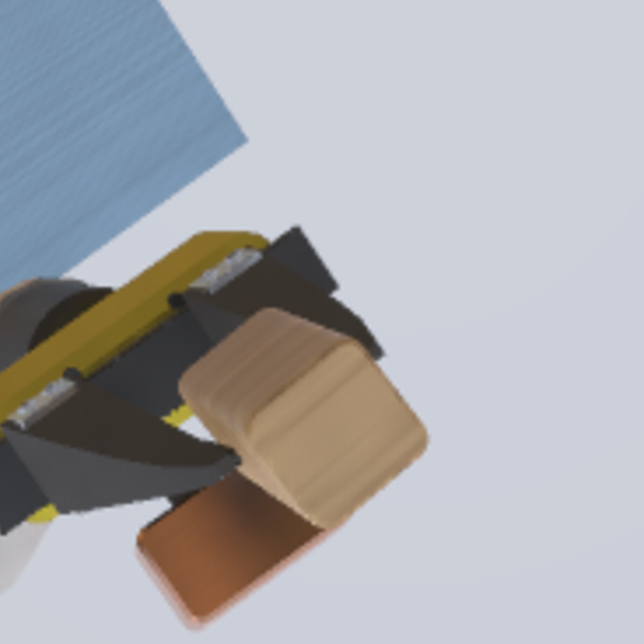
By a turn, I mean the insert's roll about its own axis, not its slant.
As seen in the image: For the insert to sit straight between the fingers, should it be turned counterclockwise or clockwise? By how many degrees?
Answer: Clockwise, 4°
